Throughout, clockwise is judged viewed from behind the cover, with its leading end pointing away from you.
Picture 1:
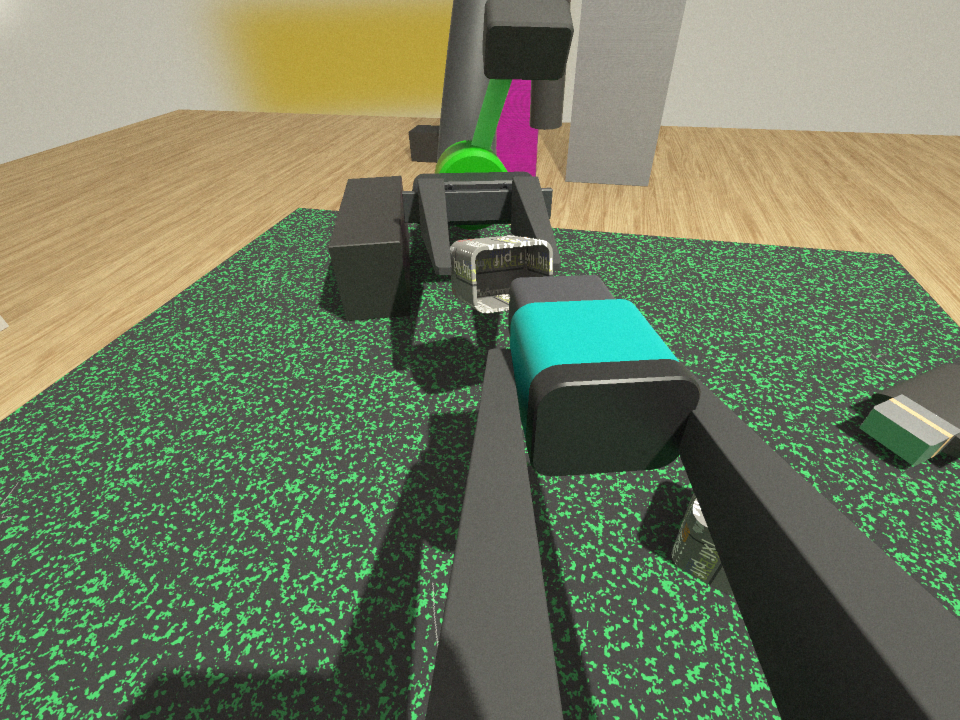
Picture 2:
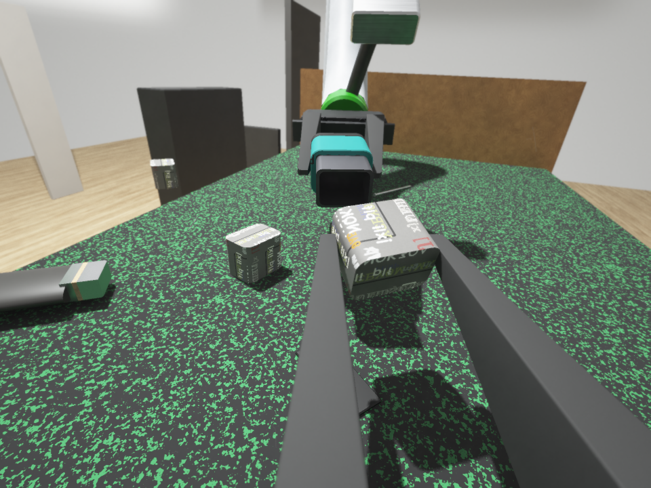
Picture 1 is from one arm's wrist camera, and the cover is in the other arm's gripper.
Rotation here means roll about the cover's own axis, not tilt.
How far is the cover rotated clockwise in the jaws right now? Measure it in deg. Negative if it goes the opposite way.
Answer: 2
